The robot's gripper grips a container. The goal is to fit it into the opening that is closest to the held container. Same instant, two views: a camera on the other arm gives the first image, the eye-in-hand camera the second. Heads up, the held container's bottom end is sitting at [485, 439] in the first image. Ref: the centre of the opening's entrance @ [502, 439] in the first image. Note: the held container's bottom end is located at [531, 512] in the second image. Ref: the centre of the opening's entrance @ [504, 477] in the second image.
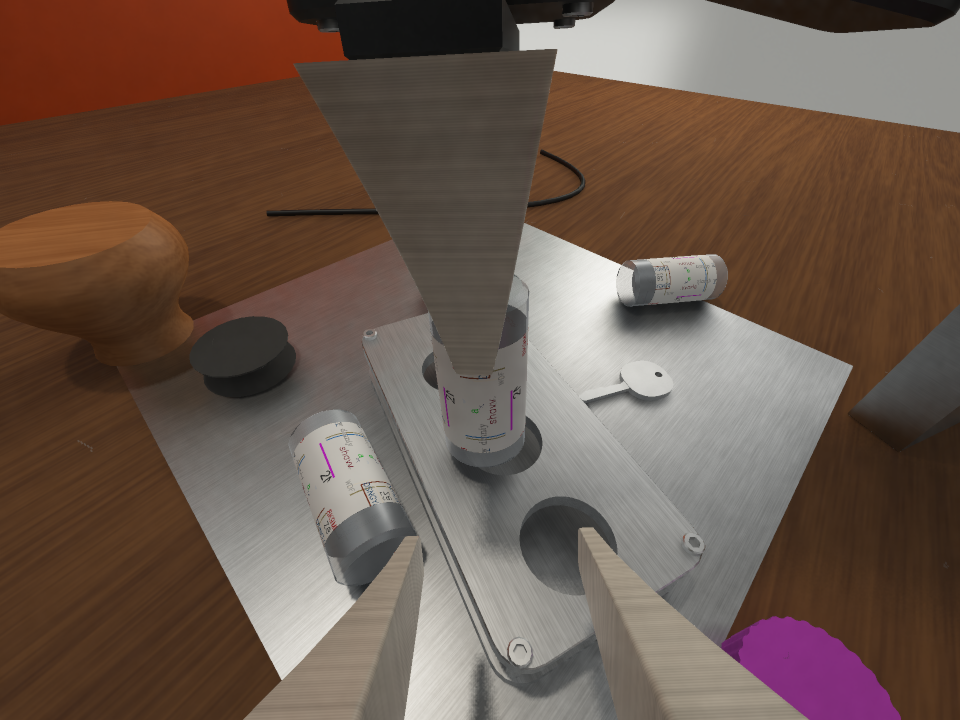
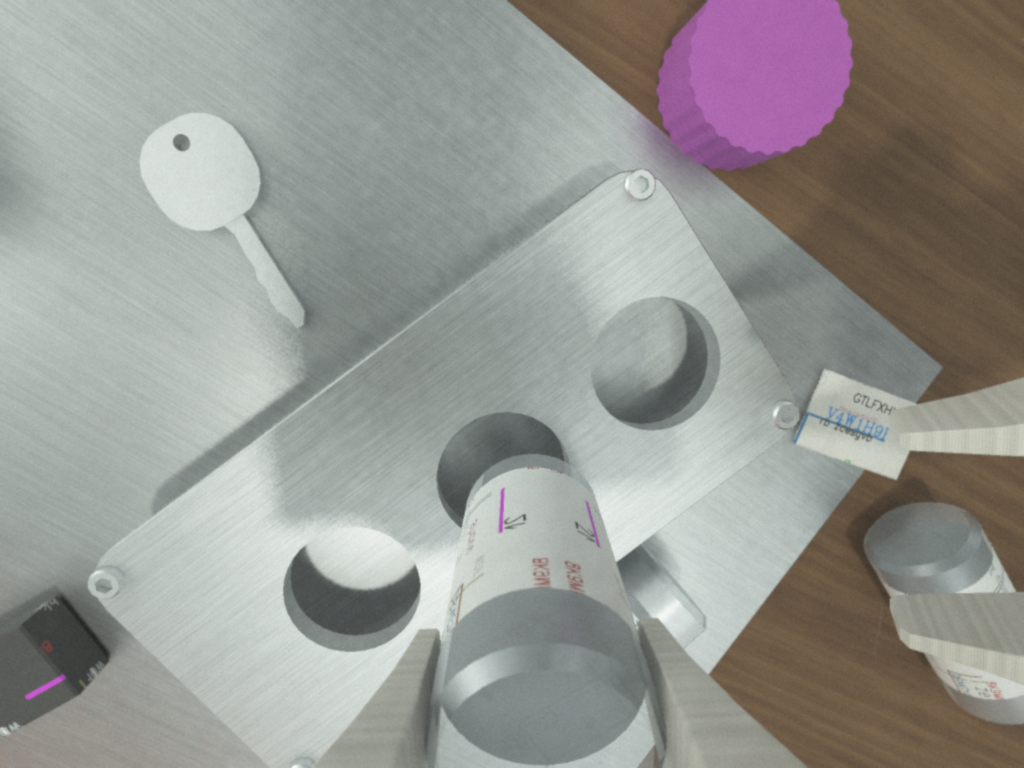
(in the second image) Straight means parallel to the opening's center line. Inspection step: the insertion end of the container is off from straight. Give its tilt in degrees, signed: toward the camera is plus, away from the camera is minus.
2°
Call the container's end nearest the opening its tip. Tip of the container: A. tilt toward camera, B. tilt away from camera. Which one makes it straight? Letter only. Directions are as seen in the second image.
B
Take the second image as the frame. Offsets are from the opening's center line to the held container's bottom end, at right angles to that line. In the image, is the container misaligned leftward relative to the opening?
No
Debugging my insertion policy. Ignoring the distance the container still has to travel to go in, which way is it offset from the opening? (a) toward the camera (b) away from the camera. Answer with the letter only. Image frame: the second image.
b
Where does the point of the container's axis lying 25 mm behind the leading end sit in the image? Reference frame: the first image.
[482, 388]
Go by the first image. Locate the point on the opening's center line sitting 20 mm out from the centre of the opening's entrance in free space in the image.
[505, 407]
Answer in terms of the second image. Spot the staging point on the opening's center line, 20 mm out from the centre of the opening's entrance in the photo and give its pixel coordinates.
[515, 510]
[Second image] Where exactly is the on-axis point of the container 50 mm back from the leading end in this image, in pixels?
[541, 676]
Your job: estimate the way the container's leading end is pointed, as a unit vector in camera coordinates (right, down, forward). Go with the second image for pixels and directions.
[0.01, -0.25, 0.97]
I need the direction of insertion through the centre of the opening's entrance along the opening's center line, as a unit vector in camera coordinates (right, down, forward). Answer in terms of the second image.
[-0.12, -0.17, 0.98]
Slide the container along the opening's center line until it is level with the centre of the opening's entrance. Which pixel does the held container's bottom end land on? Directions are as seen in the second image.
[527, 501]
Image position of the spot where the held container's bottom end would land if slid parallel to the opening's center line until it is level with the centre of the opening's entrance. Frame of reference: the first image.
[484, 448]
